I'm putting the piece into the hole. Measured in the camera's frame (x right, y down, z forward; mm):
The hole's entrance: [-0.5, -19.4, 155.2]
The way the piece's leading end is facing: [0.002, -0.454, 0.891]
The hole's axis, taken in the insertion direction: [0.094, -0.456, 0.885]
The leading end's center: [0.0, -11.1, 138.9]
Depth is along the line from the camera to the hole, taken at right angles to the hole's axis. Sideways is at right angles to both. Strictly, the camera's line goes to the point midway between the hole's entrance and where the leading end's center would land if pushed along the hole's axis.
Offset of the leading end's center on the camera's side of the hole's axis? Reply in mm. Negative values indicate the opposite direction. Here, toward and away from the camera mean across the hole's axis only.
+0.6
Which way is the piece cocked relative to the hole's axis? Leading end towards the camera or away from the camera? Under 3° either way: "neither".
neither
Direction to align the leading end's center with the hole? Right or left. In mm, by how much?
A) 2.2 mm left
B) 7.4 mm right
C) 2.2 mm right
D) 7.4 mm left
A
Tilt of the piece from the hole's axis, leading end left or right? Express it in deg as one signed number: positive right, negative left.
-5
